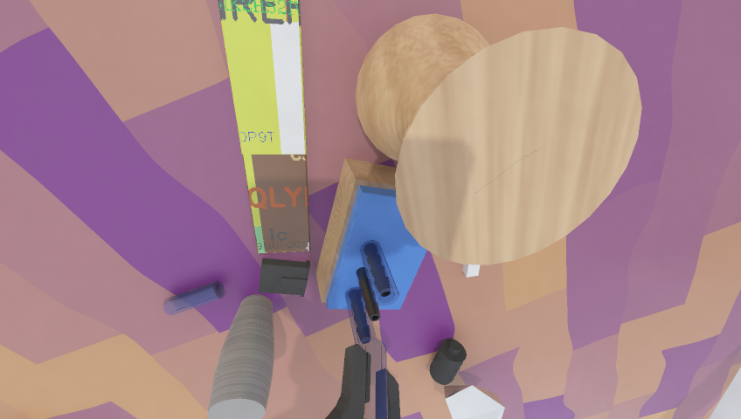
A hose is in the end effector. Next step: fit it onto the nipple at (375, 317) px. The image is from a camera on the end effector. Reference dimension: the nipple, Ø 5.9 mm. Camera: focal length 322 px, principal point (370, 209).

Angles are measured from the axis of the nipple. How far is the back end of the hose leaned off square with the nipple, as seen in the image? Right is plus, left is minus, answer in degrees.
-13°
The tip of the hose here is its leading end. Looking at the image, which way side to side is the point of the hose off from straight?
Right
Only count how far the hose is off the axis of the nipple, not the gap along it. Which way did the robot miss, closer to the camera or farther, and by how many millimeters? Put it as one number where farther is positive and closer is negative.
+4 mm
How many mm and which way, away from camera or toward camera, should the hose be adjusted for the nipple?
4 mm toward the camera.
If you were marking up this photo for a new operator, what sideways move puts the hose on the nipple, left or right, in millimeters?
Right, 3 mm
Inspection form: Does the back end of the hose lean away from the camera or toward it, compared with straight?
The back end leans 5° toward the camera.
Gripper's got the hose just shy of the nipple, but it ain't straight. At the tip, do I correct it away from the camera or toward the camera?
Toward
